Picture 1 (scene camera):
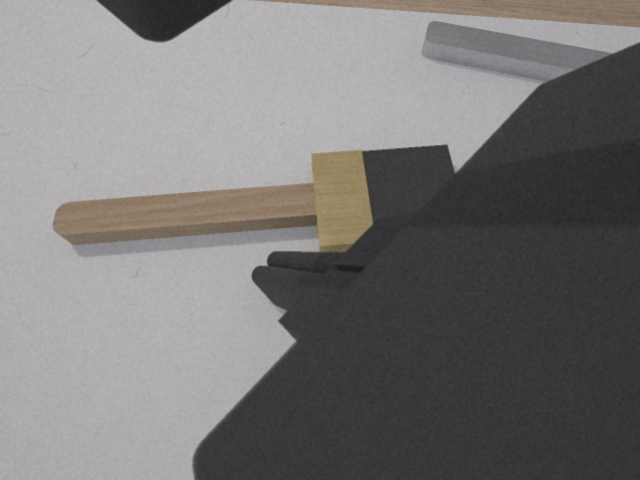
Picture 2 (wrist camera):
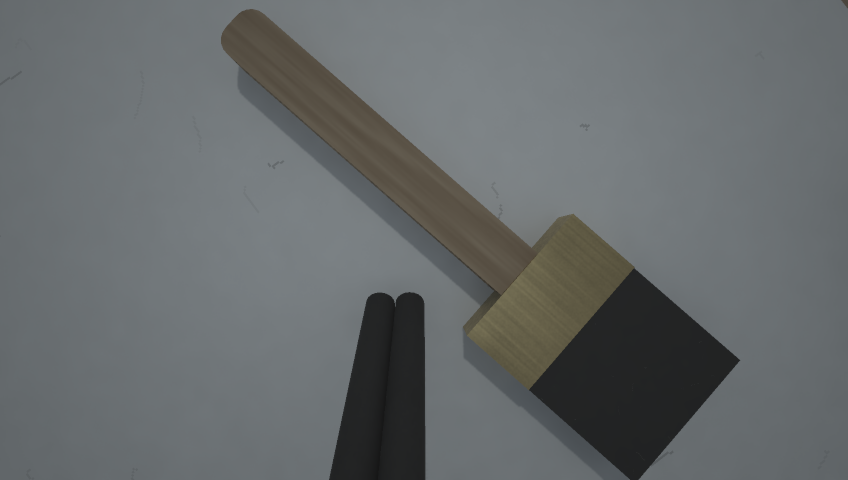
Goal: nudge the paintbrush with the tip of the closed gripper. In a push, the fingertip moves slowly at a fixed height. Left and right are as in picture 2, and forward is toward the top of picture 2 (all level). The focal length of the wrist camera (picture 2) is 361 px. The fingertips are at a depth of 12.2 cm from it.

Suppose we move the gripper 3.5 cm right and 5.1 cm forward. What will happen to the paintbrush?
It slides, and turns clockwise by about 30° (seen from above).
